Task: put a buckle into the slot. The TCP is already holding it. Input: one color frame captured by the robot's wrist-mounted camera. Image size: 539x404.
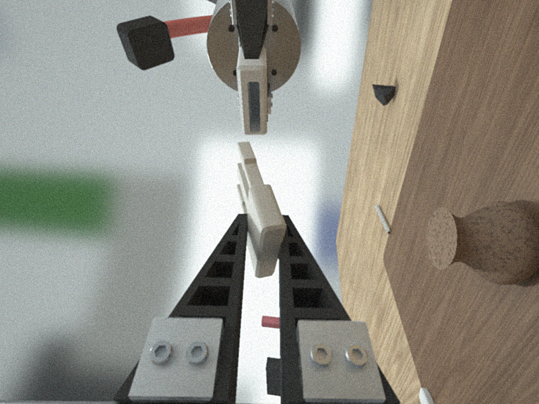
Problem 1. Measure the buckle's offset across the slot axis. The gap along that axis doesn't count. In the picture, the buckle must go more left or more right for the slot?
More right
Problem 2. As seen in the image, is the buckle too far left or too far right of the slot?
Too far left
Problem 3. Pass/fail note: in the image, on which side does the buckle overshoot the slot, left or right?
Left
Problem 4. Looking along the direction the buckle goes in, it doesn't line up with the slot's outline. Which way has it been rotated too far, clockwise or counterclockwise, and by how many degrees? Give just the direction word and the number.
clockwise 5
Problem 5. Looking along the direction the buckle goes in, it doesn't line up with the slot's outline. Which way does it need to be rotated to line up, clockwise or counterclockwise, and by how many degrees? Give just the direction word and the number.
counterclockwise 5
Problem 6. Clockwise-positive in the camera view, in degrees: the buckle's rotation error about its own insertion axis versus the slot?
5°
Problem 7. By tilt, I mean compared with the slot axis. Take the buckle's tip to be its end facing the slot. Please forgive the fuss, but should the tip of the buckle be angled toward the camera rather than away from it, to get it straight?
No
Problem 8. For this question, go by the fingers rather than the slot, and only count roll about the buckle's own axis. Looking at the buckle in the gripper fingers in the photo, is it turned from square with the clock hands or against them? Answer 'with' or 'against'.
with
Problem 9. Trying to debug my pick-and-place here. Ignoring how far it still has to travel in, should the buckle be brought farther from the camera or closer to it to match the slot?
Farther
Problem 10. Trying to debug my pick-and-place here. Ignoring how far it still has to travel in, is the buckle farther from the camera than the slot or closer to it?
Closer
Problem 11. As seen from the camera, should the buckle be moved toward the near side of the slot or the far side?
far
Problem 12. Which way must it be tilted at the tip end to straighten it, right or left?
right
